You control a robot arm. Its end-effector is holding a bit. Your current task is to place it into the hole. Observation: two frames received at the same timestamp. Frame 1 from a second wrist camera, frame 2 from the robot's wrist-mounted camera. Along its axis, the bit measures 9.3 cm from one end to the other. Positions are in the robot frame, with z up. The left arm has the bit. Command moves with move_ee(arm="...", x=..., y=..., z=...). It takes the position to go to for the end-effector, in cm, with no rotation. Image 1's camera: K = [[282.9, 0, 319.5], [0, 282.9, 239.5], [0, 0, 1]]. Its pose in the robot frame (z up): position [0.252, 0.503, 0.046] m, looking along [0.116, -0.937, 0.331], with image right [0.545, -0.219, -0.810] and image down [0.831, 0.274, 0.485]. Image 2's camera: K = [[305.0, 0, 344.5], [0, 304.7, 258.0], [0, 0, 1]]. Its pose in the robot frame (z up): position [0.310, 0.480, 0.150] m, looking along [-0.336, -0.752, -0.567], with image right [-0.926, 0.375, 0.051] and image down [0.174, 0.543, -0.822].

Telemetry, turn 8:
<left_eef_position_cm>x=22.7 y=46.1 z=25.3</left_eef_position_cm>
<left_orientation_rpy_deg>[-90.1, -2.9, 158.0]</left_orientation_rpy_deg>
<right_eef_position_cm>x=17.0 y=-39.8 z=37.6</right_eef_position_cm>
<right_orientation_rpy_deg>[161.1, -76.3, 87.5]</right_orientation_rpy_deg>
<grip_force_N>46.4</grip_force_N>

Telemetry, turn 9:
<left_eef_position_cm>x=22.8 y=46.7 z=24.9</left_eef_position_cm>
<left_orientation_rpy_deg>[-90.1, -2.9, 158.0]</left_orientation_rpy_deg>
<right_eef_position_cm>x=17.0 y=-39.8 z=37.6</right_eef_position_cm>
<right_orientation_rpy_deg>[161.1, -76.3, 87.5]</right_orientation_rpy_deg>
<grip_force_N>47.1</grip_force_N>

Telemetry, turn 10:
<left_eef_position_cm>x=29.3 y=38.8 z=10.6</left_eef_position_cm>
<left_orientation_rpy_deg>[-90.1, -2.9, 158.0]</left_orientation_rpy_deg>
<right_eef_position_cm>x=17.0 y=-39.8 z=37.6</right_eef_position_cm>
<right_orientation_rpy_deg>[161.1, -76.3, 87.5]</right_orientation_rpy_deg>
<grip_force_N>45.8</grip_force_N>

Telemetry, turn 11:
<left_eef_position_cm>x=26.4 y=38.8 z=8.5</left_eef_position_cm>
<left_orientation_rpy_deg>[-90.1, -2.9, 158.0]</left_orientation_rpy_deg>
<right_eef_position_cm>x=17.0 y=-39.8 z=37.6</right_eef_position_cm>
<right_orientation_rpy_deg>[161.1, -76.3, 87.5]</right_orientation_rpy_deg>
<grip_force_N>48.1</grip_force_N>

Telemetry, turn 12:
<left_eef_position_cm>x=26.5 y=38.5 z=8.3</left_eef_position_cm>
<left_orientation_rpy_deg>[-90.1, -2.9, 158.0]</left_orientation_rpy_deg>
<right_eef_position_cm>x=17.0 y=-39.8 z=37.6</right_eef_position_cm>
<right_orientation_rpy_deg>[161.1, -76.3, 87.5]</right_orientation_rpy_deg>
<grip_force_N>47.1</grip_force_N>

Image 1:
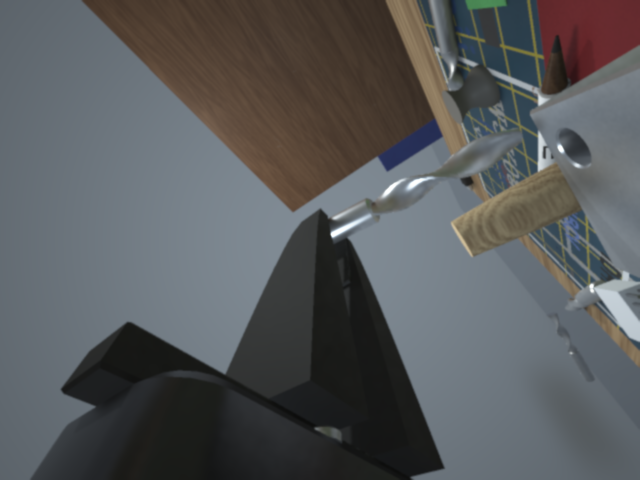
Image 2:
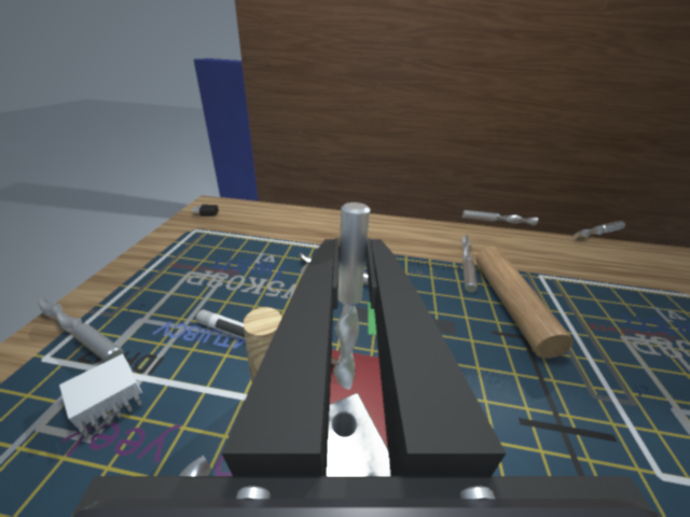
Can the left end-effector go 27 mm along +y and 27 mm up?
move_ee(arm="left", x=26.5, y=41.2, z=11.0)

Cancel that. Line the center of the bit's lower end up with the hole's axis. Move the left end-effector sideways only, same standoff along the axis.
move_ee(arm="left", x=27.2, y=40.4, z=8.3)
